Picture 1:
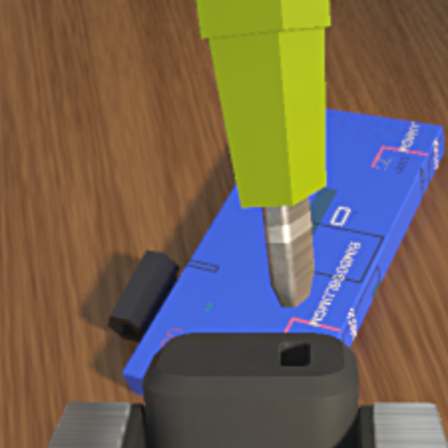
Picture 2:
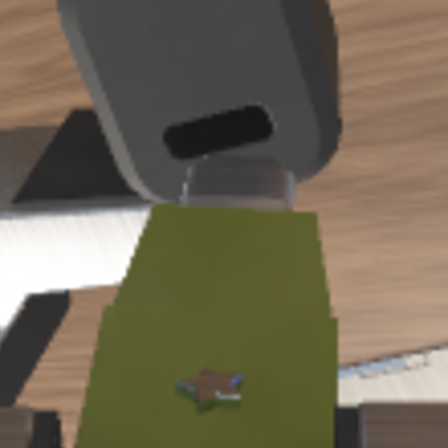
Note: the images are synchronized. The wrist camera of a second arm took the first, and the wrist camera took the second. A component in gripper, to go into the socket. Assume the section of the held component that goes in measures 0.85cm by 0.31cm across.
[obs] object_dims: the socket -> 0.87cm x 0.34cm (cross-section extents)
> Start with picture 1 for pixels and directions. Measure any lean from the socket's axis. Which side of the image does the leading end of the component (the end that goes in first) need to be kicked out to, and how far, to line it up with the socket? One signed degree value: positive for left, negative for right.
5°
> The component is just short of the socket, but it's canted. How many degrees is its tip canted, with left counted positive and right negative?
-5°
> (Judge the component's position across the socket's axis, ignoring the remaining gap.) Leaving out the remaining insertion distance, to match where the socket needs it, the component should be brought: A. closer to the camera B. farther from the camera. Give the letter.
A
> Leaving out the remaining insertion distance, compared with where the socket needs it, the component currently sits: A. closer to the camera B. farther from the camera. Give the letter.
B
